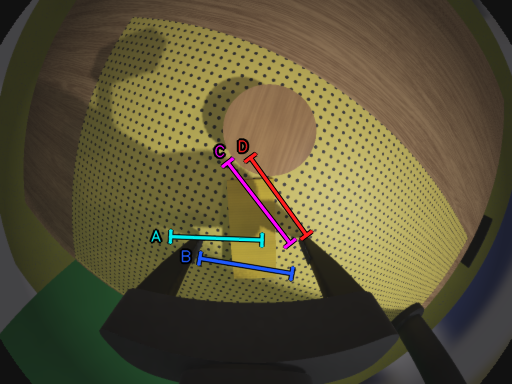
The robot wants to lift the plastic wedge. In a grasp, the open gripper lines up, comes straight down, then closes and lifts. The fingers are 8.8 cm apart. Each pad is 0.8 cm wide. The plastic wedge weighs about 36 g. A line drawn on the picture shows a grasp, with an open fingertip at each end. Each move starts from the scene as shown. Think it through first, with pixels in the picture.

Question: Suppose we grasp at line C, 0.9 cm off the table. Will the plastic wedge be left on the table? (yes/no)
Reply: Open fingertips: [227, 162] and [290, 243]
Way in: clear.
The fingers overlap it by 0.3 cm from their tips.
They only catch its edge, so the first finger pushes it aside.
Answer: yes

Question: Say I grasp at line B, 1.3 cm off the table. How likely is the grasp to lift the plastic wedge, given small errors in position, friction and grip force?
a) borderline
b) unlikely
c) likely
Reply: Open fingertips: [199, 258] and [291, 273]
Way in: clear.
The fingers overlap it by 0.7 cm from their tips.
Width at the pads: 3.9 cm
Once gripped, the pads press on it about 5° from head-on.
Weight: about 36 g
Center of mass: [253, 240], 2.8 cm horizontally from the middle of where it's gripped
The pads can hold that.
Answer: c
